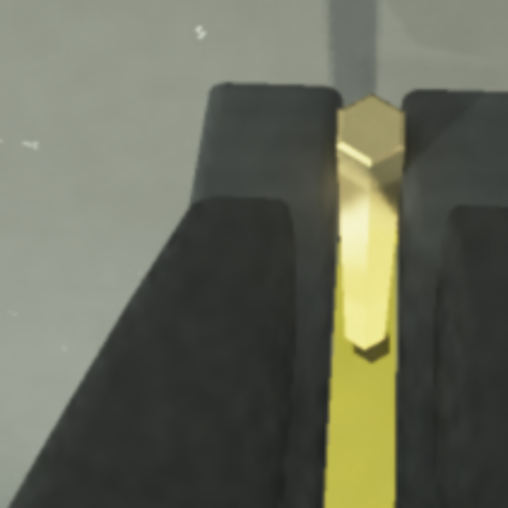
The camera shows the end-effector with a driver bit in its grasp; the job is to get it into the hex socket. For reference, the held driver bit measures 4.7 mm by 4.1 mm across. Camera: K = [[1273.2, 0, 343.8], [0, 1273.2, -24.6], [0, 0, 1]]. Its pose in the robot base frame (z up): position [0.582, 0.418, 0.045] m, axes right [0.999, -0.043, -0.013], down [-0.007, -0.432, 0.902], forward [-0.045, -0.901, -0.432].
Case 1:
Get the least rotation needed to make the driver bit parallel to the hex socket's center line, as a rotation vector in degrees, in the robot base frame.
[0, 0, 0]

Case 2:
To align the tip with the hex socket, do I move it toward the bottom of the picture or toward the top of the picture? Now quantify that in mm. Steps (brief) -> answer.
Tip at (365, 327), hex socket at (371, 341)
Gap along the axis ≈ 12.4 mm
Pushed straight in, it lands at (364, 346)
Its miss has a component of 4.5 px toward the bottom of the picture
Scale that way ≈ 8.73 px/mm
Offset = 4.5 / 8.73 = 0.5 mm
=> Up, 0.5 mm

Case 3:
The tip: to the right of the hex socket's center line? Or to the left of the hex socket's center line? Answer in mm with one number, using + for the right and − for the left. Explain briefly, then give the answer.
Tip at (365, 327), hex socket at (371, 341)
Gap along the axis ≈ 12.4 mm
Pushed straight in, it lands at (364, 346)
Its miss has a component of 7.4 px to the left
Scale that way ≈ 8.5 px/mm
Offset = 7.4 / 8.5 = 0.9 mm
=> -0.9

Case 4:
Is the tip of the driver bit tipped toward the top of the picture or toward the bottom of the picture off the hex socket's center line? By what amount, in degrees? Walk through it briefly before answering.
Tip at (365, 327)
50 mm back along its center line: (369, 202)
If it were straight, that would be at (369, 202)
The difference has a component of 0.0 px toward the top of the picture
At about 13.35 px/mm, that's 0.0 / 13.35 = 0.0 mm
Its rear end leans asin(0.0 / 50) = 0° that way
=> 0°

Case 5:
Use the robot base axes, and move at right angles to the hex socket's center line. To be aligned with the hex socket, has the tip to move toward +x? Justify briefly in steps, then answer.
Move to the right ≈ 0.9 mm, along [1.00, -0.03, -0.01]
Move toward the bottom of the picture ≈ -0.5 mm, along [0.01, 0.00, 1.00]
x: 0.9 × 1.0 + -0.5 × 0.01 = 0.9 mm
=> Yes

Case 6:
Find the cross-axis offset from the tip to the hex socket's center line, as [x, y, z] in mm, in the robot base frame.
[0.9, 0.0, -0.5]
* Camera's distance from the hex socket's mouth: 15.6 cm
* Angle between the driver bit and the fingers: 65°
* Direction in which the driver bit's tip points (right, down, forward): [0.01, 0.43, 0.90]
